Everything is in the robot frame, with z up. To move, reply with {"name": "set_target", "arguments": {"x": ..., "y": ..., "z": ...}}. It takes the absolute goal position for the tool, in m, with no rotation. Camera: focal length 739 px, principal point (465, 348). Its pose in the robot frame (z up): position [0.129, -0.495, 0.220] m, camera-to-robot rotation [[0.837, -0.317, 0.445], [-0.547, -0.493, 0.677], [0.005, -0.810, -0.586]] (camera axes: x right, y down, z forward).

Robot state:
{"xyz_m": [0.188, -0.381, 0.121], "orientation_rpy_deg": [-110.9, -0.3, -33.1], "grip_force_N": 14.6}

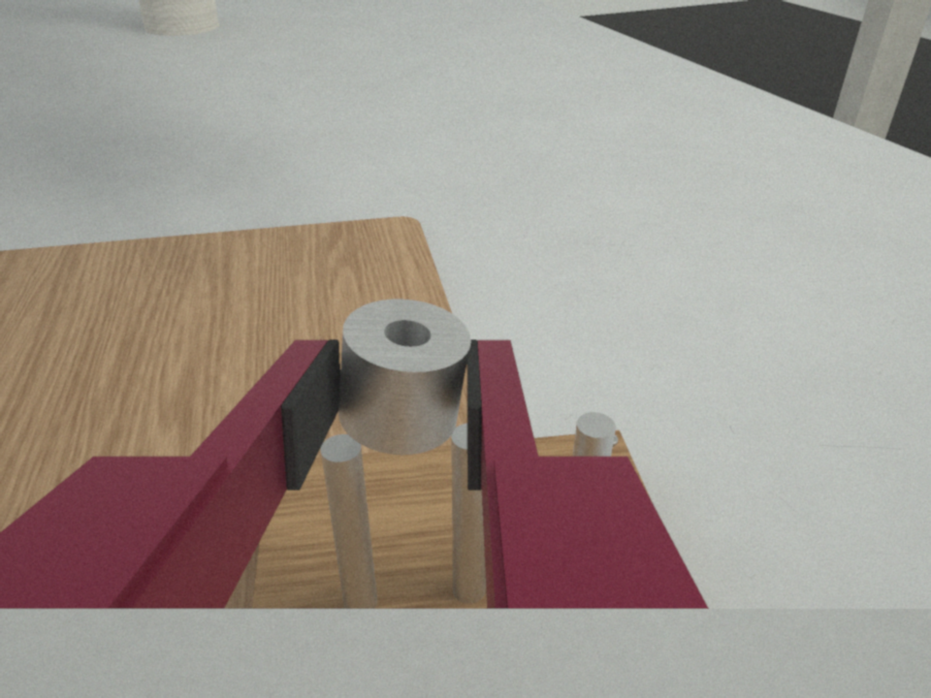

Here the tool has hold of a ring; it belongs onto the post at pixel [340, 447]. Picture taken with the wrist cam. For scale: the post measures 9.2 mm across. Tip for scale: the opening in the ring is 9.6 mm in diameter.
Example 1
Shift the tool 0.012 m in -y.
{"name": "set_target", "arguments": {"x": 0.188, "y": -0.393, "z": 0.121}}
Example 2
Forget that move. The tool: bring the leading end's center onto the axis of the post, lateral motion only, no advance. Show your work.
Now at [0.188, -0.381, 0.121]
Move by [-0.011, 0.007, 0.000]
x: 0.188 - 0.011 = 0.177
y: -0.381 + 0.007 = -0.374
z: 0.121 + 0.000 = 0.121
Answer: {"name": "set_target", "arguments": {"x": 0.177, "y": -0.374, "z": 0.121}}
